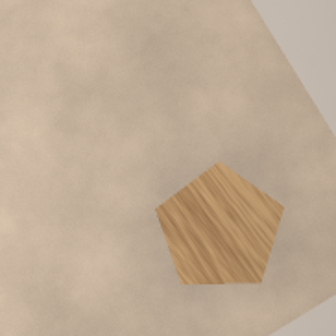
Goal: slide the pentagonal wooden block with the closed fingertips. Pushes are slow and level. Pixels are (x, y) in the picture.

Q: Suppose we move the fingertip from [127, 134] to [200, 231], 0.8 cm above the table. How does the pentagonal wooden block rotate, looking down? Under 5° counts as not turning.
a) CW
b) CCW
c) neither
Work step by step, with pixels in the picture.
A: In the picture, it goes mostly down.
The center of mass is at [219, 230].
The push's line passes left of the center of mass.
Pushing down, left of the center of mass, turns it counterclockwise.
Answer: b
